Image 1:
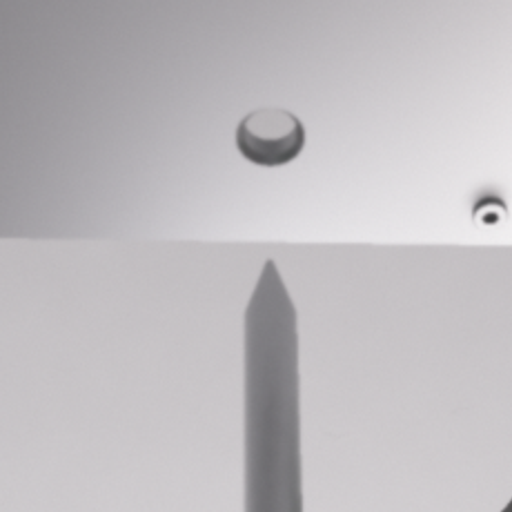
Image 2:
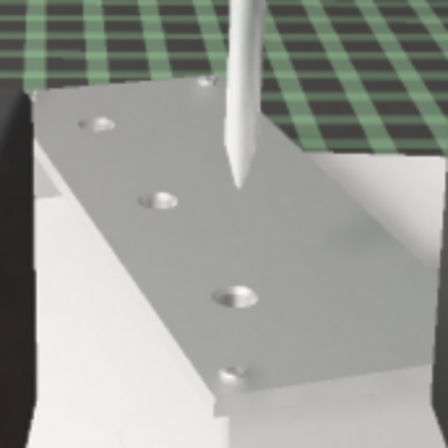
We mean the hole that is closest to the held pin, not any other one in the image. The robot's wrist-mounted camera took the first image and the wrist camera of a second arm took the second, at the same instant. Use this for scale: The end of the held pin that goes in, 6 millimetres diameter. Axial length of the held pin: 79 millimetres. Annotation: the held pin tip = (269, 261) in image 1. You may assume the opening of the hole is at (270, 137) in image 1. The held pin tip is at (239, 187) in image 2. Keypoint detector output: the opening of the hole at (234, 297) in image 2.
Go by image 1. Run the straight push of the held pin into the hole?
Yes. It's lined up and straight, so push it straight in.
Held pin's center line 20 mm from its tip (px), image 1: (271, 389)
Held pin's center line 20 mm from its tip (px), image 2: (244, 83)
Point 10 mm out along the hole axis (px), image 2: (236, 248)
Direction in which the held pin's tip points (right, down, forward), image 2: [-0.04, 0.89, 0.44]
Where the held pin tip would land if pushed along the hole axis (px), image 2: (234, 296)
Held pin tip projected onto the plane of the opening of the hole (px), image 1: (270, 137)
